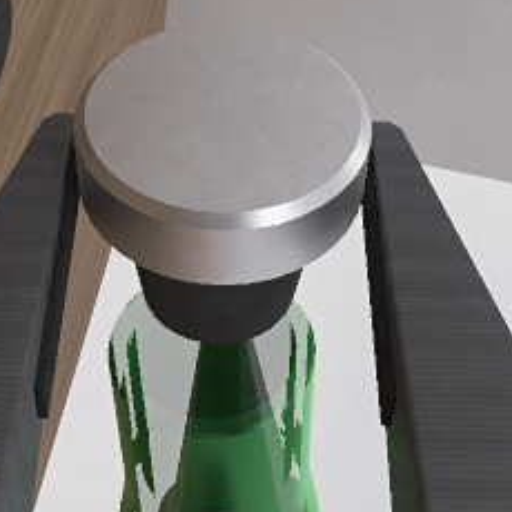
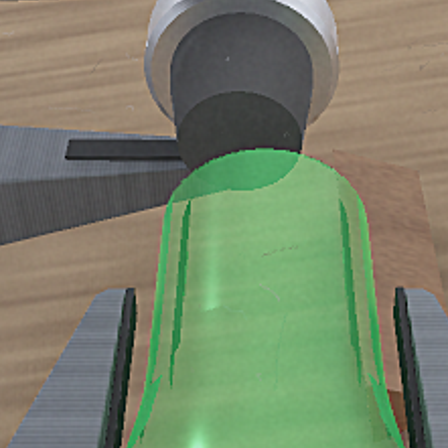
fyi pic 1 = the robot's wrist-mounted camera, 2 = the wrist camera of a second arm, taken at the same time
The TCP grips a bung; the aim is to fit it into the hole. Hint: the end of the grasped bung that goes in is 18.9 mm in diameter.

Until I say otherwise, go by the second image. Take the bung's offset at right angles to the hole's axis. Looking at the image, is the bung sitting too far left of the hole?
Yes

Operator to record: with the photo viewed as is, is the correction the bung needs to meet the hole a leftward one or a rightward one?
Rightward

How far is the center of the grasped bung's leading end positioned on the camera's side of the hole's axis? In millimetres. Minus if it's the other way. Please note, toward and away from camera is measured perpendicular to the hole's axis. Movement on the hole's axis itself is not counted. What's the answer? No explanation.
1.1

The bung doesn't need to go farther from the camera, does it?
Yes, it does.

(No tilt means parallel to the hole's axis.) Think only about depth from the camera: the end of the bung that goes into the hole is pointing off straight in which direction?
Away from the camera

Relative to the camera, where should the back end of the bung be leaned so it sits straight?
Away from the camera
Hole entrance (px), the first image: x=211, y=345
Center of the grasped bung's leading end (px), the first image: x=218, y=281
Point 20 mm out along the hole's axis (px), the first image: x=206, y=227
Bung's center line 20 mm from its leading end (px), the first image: x=222, y=140
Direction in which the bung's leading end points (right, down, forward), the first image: [-0.03, 0.73, 0.69]
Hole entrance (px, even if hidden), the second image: x=265, y=229
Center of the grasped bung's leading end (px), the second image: x=239, y=143
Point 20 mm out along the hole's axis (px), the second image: x=265, y=129
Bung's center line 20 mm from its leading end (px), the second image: x=242, y=53
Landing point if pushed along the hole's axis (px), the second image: x=237, y=221
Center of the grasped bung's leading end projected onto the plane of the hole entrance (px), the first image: x=221, y=368

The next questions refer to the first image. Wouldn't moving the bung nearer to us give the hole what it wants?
No

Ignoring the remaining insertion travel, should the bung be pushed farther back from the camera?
Yes.
